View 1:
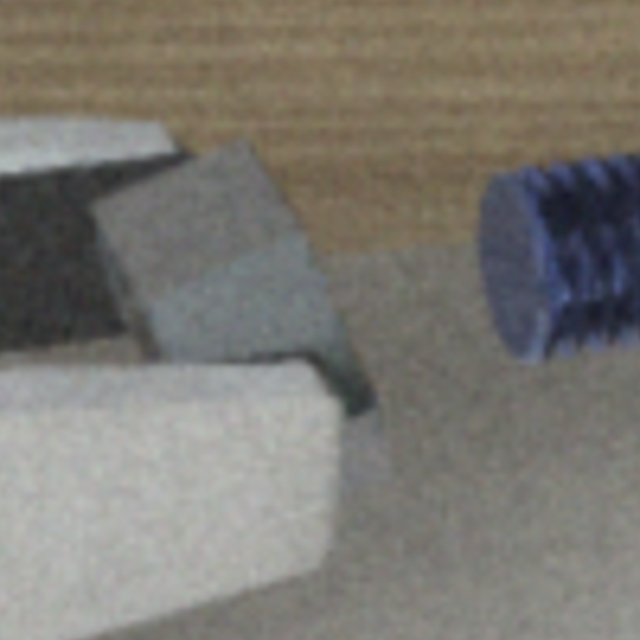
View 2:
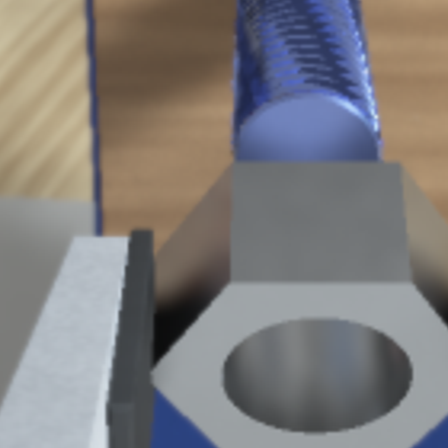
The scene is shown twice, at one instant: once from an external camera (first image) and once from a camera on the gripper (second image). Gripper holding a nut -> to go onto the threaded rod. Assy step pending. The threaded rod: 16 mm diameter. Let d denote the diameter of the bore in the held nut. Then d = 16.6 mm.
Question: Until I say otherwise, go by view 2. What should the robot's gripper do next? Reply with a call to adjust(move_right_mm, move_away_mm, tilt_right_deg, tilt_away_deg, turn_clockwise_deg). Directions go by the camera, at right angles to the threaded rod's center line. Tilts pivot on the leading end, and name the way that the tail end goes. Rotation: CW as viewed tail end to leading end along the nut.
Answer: adjust(0.1, -1.1, 1, -19, 0)

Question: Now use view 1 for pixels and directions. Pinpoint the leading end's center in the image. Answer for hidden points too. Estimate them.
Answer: (320, 307)

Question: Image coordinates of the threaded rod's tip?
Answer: (508, 267)

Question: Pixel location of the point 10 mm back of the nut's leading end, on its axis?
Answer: (205, 358)

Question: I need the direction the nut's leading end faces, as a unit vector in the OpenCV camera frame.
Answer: [0.90, -0.40, 0.16]

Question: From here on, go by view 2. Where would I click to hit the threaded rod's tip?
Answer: (307, 161)

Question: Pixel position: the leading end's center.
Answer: (312, 253)

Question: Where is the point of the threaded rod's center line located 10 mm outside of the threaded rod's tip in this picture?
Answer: (310, 211)

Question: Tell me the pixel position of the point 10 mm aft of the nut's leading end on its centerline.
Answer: (315, 343)

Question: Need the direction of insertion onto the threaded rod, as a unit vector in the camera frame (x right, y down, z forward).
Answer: [0.00, -0.33, 0.94]

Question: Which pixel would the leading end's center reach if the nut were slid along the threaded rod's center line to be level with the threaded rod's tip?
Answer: (307, 171)

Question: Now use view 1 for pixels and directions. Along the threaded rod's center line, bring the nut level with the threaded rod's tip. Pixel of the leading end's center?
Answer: (507, 279)
